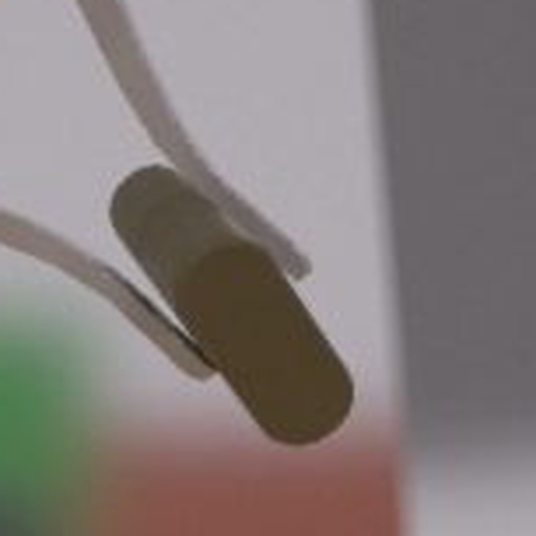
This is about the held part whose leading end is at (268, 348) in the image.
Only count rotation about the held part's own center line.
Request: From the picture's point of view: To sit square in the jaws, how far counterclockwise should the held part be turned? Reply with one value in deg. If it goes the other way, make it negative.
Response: 17

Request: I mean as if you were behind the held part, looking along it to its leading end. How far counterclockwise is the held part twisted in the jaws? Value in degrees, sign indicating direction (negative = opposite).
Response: 17

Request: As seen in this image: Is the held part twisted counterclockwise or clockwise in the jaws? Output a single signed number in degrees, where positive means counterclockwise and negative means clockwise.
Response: -17

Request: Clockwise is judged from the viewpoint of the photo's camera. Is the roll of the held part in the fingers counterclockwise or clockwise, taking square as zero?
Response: Clockwise
